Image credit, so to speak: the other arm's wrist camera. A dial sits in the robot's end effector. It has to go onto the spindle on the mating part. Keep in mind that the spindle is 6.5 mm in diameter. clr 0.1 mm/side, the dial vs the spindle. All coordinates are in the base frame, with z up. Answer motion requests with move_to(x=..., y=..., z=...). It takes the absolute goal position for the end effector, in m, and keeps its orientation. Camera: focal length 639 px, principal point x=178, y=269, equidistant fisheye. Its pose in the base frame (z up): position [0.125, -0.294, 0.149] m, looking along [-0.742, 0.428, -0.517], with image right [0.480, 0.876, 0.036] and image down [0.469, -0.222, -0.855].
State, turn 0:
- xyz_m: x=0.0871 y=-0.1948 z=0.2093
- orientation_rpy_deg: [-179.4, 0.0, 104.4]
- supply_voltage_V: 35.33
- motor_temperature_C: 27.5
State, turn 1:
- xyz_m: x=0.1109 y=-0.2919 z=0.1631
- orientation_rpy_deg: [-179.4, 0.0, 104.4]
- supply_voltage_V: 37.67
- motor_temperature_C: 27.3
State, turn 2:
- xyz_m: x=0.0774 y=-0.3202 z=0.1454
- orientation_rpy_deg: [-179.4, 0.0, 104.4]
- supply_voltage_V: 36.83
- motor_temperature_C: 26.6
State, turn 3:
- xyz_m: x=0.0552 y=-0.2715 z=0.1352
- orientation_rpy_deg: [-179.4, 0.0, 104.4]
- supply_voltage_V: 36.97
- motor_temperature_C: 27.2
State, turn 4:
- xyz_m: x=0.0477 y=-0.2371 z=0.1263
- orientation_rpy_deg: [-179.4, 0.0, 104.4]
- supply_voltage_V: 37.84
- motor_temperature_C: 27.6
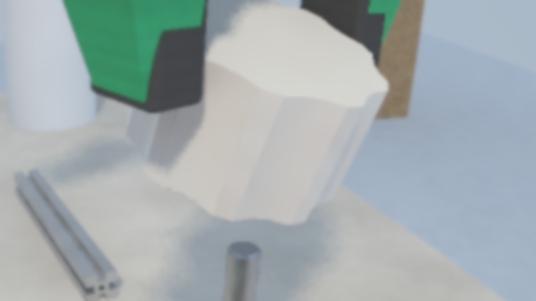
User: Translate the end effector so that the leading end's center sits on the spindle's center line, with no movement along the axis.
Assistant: move_to(x=0.0460, y=-0.2316, z=0.1263)
